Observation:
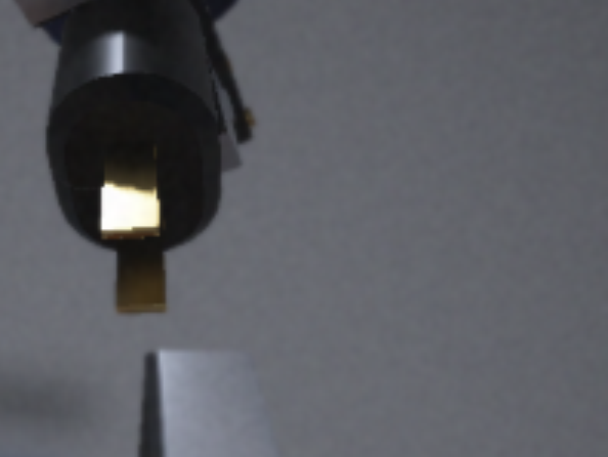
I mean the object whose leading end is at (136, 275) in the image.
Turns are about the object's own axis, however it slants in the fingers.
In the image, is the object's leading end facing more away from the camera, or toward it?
toward
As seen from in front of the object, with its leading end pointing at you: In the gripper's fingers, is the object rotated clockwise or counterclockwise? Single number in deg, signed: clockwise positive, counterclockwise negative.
+19
